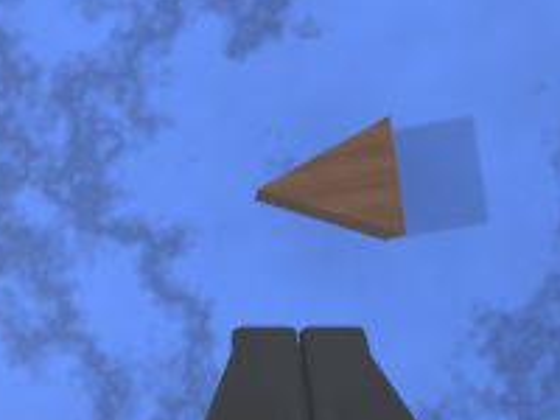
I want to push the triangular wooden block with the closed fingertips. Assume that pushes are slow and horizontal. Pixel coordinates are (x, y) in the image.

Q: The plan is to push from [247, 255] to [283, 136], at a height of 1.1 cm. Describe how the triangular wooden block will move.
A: It slides, and turns clockwise by about 60° (seen from above).
